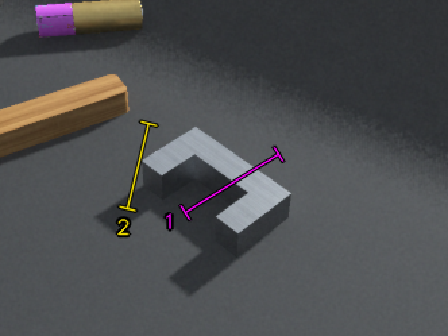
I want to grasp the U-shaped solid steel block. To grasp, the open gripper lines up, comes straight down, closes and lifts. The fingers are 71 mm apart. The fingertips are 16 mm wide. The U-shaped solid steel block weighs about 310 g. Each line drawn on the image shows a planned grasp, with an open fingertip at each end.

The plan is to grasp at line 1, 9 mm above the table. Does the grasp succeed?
Yes
